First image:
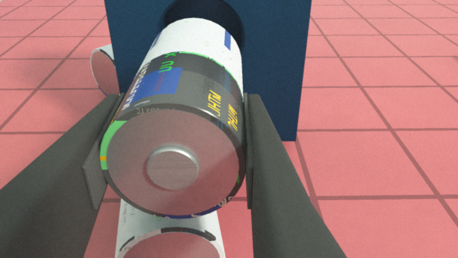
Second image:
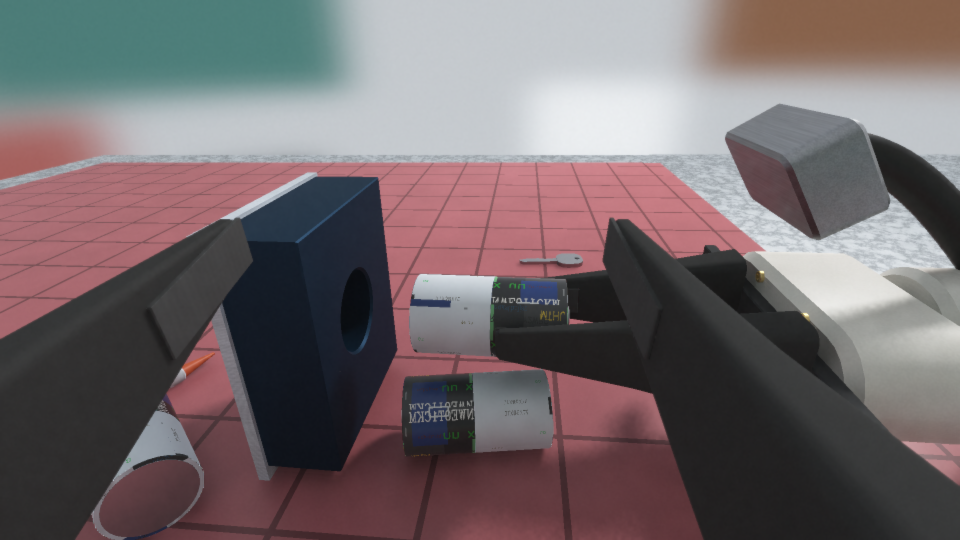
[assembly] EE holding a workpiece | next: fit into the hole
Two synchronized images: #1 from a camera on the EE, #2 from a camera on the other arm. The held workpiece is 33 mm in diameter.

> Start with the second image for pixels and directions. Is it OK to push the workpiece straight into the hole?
Yes. It's lined up and straight, so slide it straight in.
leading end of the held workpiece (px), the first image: (195, 63)
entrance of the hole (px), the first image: (200, 39)
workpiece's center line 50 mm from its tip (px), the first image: (179, 140)
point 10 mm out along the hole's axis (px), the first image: (199, 47)
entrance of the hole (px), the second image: (358, 310)
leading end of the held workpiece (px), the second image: (418, 312)
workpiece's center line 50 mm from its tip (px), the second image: (537, 318)
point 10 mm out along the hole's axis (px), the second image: (380, 311)
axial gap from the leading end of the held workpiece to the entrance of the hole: 26.6 mm
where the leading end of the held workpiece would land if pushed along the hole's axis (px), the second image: (358, 310)
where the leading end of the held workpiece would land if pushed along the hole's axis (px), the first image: (200, 39)
